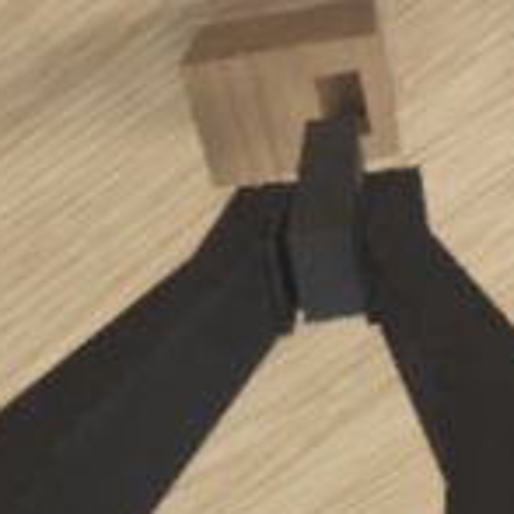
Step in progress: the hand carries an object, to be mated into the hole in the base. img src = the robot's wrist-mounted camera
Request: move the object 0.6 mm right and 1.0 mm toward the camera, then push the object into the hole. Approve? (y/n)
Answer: No. That move goes the wrong way. Roll the object 3 deg counterclockwise, as seen from its rear end. Shift the object 0.6 mm right and 1.0 mm away from the camera. Then push it straight in.

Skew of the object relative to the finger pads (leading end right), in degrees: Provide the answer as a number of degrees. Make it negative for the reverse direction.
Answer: -4

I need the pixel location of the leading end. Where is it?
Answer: [337, 153]

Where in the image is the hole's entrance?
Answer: [343, 106]

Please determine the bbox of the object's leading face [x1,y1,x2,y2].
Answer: [305, 113, 368, 191]

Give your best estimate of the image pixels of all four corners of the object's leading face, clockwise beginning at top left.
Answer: [305, 120], [357, 113], [368, 184], [318, 191]

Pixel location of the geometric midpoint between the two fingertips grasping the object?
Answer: [337, 218]

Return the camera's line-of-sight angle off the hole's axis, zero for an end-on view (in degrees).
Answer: 19

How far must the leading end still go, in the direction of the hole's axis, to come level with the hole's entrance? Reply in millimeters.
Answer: Hard to tell from this far: probably 16 to 43 mm. A closer look would settle it.

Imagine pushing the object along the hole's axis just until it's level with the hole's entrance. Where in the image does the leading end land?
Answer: [340, 101]

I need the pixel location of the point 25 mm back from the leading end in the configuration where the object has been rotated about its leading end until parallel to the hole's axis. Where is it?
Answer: [334, 200]

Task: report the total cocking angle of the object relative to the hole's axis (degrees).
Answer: 0
